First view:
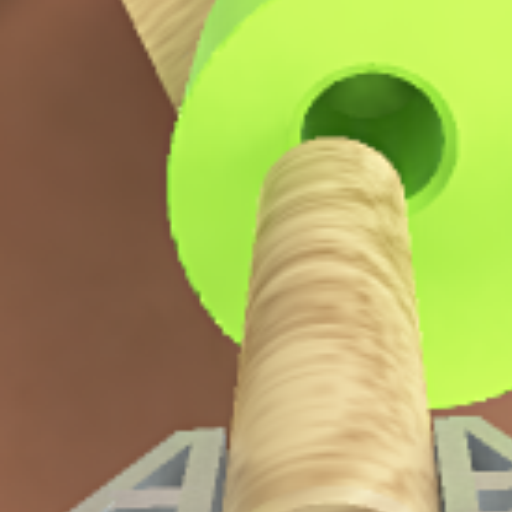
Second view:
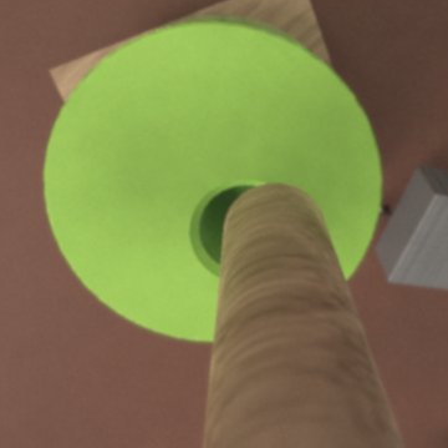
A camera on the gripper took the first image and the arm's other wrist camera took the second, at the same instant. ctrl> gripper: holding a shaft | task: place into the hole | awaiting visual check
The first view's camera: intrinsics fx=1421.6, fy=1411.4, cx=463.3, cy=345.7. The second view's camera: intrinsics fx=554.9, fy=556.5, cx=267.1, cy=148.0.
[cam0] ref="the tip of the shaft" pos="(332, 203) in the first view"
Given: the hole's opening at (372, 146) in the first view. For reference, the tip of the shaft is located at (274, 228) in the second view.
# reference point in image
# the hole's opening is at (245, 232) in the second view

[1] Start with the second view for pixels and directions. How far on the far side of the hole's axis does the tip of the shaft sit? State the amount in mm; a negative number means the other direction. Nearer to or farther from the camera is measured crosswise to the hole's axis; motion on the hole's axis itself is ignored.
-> -4.4
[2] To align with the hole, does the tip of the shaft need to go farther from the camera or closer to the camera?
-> Farther
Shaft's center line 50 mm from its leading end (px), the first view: (332, 396)
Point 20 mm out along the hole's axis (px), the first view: (376, 203)
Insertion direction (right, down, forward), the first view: [-0.08, -0.48, 0.87]
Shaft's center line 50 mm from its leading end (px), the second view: (297, 419)
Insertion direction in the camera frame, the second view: [-0.04, -0.26, 0.96]
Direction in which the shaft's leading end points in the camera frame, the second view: [-0.04, -0.26, 0.96]
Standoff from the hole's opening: 8.8 mm
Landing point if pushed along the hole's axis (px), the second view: (272, 211)
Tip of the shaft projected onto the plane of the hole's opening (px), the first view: (332, 178)
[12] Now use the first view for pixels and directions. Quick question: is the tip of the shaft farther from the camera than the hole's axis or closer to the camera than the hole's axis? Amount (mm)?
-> Farther, 4.6 mm
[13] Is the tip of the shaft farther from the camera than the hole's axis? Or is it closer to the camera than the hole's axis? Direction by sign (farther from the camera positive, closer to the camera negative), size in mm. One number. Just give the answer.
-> 4.6
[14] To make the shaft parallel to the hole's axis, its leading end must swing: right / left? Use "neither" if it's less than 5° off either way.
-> neither
